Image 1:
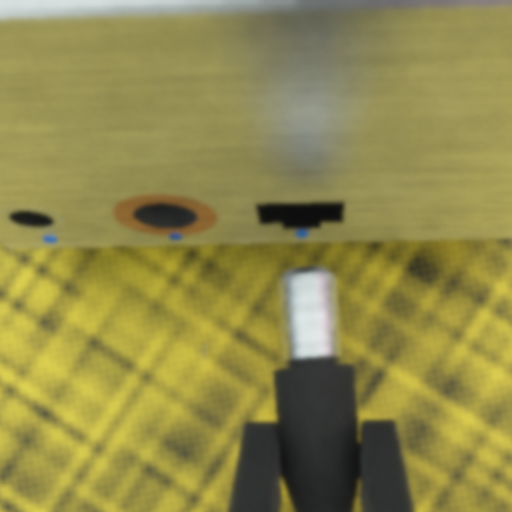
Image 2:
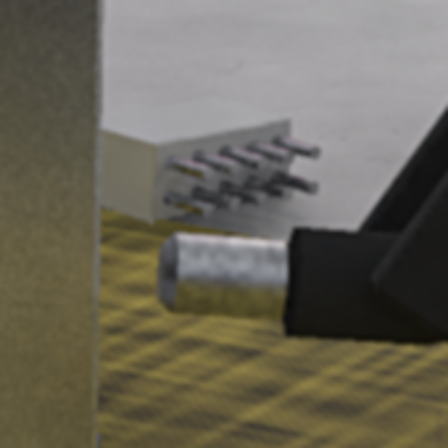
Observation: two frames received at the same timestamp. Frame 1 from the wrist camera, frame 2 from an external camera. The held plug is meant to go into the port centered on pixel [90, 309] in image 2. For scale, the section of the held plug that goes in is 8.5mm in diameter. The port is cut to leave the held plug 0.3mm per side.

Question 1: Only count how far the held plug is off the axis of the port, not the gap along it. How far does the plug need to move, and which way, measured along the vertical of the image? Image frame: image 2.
3.8 mm toward the bottom
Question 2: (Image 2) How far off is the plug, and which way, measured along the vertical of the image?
3.8 mm toward the top
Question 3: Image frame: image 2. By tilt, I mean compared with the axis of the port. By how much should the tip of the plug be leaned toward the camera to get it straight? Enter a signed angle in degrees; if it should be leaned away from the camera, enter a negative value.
-5°
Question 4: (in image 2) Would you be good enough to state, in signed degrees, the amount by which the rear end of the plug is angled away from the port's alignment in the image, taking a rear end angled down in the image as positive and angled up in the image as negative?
+3°
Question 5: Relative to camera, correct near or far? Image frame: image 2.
Near
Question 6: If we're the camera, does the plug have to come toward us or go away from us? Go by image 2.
toward us
